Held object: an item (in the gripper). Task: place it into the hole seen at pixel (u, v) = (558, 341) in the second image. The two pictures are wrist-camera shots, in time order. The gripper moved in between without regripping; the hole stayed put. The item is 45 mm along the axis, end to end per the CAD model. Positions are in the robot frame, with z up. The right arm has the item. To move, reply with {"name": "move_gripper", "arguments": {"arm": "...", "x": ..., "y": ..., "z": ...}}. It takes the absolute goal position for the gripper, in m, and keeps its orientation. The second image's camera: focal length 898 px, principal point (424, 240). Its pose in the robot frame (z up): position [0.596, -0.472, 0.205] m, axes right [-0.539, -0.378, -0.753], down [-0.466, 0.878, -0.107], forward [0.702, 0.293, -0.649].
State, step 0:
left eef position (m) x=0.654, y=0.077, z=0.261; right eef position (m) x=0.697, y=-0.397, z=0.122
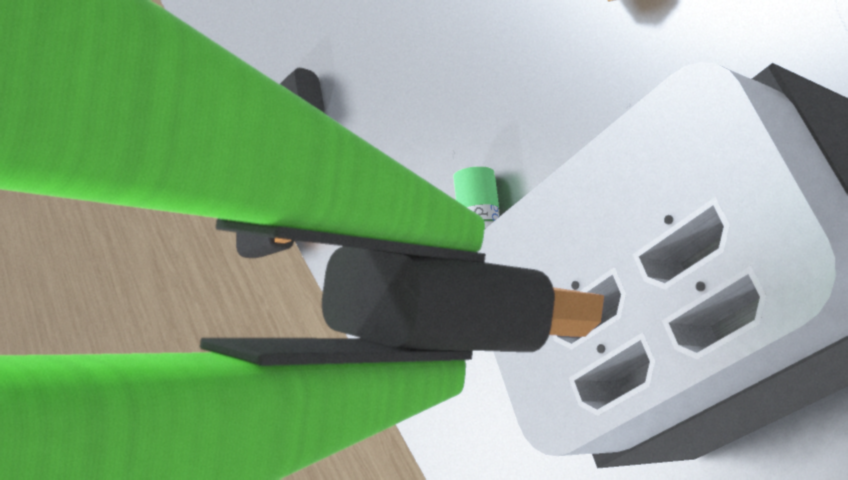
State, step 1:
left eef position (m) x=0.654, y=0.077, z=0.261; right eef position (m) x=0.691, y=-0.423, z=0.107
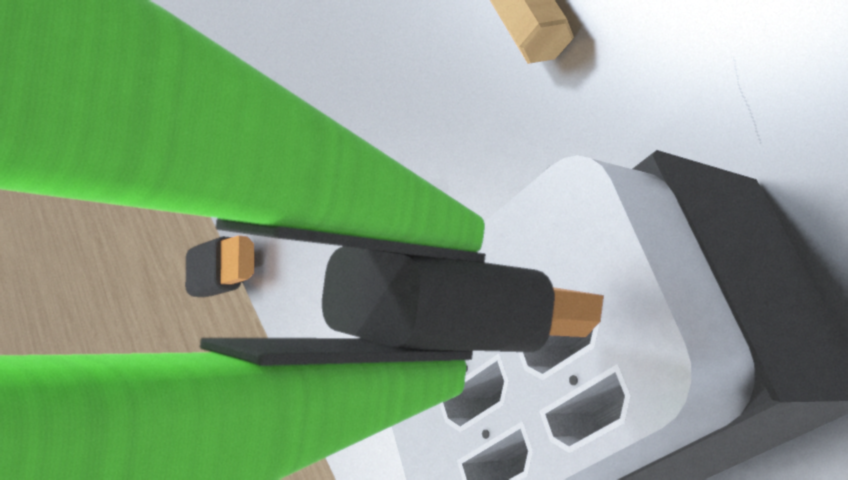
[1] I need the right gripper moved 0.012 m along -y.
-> {"name": "move_gripper", "arguments": {"arm": "right", "x": 0.691, "y": -0.435, "z": 0.107}}

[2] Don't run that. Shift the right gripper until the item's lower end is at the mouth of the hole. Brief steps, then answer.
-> Now at x=0.691, y=-0.423, z=0.107
Move by x=0.006, y=0.010, z=-0.012
x: 0.691 + 0.006 = 0.697
y: -0.423 + 0.010 = -0.413
z: 0.107 - 0.012 = 0.095
Final answer: {"name": "move_gripper", "arguments": {"arm": "right", "x": 0.697, "y": -0.413, "z": 0.095}}
